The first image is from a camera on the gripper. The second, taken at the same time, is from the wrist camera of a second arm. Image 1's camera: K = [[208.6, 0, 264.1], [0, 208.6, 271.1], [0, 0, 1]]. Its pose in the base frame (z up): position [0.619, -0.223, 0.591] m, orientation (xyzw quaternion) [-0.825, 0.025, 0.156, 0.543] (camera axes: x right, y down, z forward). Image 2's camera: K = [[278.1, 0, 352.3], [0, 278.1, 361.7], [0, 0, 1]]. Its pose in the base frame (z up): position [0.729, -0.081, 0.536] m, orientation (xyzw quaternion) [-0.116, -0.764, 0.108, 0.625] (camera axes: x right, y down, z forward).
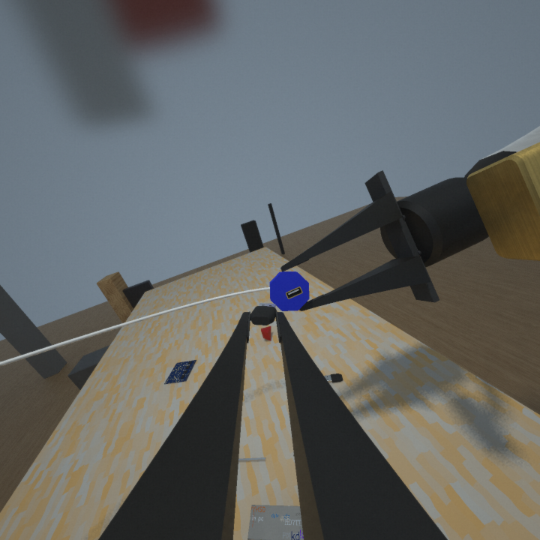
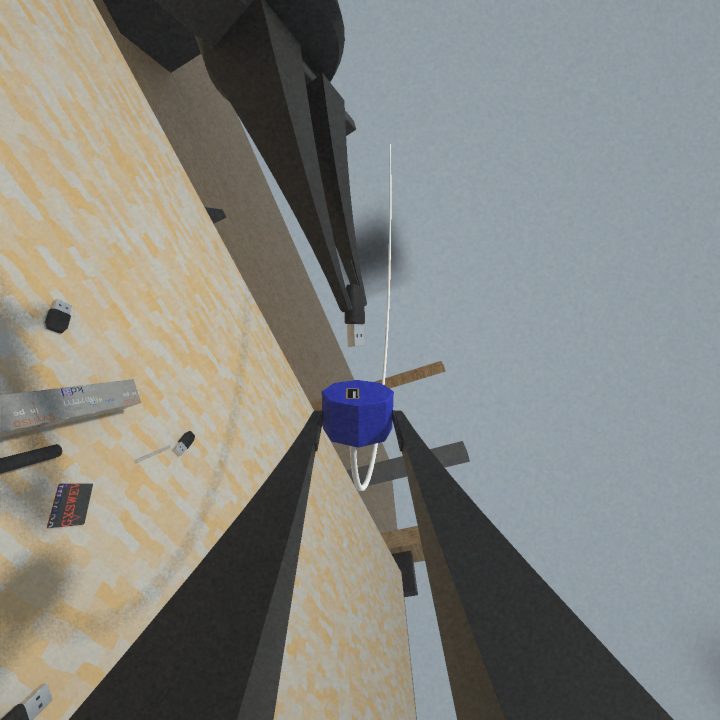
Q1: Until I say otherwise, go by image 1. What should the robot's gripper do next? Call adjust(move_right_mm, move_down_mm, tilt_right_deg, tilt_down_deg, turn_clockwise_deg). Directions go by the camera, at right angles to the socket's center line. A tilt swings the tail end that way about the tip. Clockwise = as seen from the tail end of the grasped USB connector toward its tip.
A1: adjust(21.9, -7.8, 8, -5, -25)

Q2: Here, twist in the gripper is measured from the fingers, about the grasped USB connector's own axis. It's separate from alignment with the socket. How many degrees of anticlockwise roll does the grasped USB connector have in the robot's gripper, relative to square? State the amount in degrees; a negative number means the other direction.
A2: 0
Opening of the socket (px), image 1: [294, 292]
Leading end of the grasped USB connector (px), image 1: [267, 306]
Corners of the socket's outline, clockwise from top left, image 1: [286, 293], [299, 287], [302, 292], [288, 298]
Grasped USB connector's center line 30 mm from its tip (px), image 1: [261, 319]
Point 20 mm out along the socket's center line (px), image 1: [297, 296]
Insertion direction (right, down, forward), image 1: [0.02, -0.02, 1.00]
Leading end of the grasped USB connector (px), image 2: [355, 346]
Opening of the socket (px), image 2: [352, 393]
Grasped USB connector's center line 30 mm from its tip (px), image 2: [354, 289]
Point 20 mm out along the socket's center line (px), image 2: [352, 352]
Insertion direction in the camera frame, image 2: [0.00, 0.97, 0.25]
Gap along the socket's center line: 18.2 mm
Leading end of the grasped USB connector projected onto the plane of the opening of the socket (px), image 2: [355, 378]
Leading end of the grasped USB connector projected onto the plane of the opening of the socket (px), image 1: [267, 302]

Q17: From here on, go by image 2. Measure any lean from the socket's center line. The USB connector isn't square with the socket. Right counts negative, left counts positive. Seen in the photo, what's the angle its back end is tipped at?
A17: 2°
